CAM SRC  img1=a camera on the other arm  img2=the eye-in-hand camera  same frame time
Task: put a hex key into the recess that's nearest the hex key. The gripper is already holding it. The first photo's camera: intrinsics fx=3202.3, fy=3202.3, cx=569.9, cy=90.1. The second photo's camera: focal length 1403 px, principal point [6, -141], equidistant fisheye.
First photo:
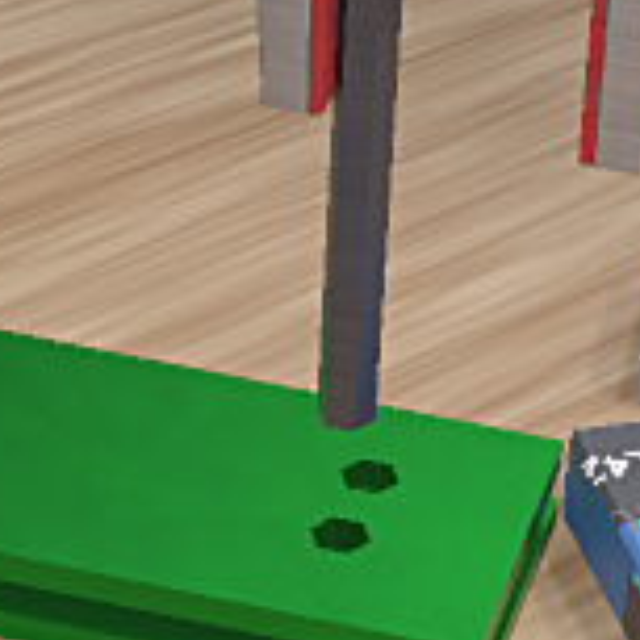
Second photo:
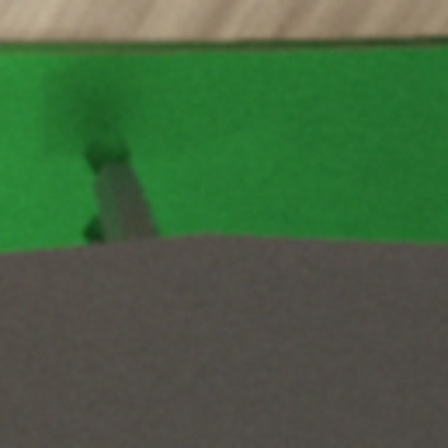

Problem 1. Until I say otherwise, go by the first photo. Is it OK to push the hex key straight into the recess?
Yes. It's lined up and straight, so push it straight in.
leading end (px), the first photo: [346, 417]
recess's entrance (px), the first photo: [340, 535]
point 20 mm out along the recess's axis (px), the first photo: [350, 356]
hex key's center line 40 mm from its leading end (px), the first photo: [368, 31]
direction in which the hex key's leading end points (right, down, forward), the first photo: [-0.08, 0.88, 0.48]
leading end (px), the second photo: [117, 183]
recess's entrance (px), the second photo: [107, 155]
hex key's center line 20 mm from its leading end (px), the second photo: [132, 235]
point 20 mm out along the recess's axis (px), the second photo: [120, 199]
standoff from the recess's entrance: 13.3 mm
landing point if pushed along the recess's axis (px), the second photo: [108, 155]
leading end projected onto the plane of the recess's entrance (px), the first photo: [339, 534]
